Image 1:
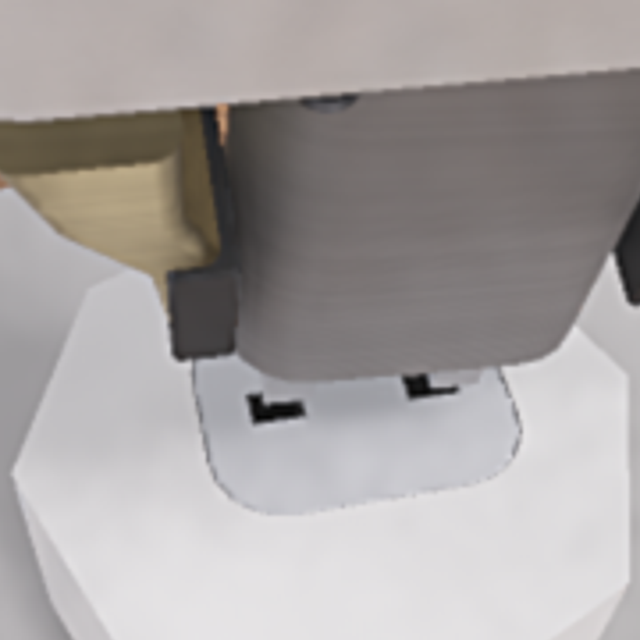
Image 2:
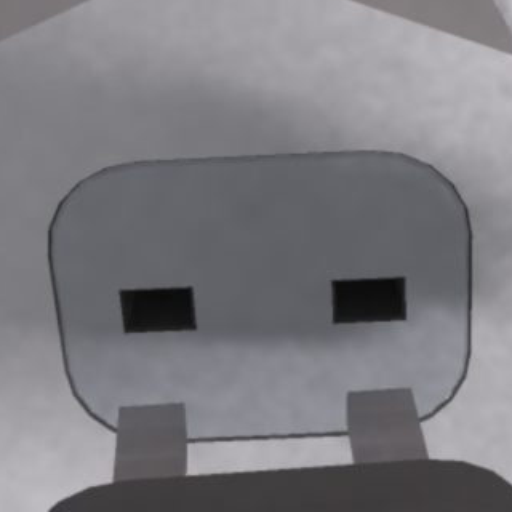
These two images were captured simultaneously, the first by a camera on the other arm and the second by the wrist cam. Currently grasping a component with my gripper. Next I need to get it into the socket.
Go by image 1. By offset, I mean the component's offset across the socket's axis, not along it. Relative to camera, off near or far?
Near
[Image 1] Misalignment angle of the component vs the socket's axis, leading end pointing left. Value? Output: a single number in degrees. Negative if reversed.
+5.0
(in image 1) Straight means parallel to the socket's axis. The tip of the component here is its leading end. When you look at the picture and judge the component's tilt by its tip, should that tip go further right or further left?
The tip should go further right.
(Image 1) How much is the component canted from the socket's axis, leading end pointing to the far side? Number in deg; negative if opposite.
+2.4
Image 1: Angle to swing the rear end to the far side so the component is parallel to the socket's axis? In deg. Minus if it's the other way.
+2.4
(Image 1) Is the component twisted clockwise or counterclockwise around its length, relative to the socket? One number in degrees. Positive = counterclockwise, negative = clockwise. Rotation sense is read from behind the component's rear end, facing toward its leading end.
-1.9
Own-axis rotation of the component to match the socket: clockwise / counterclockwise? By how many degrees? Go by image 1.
counterclockwise, 1.9 degrees
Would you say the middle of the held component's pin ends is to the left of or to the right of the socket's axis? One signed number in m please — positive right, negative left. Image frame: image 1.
+0.002
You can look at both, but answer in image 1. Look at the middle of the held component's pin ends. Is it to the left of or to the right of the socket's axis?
right
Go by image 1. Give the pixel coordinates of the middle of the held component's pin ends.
(369, 382)
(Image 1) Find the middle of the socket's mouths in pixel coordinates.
(353, 393)
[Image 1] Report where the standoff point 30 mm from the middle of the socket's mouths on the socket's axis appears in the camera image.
(370, 243)
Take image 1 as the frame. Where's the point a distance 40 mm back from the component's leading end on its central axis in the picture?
(432, 163)
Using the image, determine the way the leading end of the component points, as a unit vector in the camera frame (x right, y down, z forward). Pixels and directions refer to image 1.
[-0.12, 0.60, 0.79]
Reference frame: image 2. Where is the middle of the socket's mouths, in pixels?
(263, 305)
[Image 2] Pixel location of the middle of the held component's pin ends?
(266, 409)
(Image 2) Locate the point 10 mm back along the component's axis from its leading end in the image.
(273, 489)
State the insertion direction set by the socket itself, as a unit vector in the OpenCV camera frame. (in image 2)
[0.00, -0.36, 0.93]
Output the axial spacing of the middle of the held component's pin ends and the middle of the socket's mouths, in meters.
0.010 m
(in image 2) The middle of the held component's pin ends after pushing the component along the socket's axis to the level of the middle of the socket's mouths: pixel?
(267, 348)
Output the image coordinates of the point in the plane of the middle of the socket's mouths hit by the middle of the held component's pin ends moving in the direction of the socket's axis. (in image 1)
(364, 425)
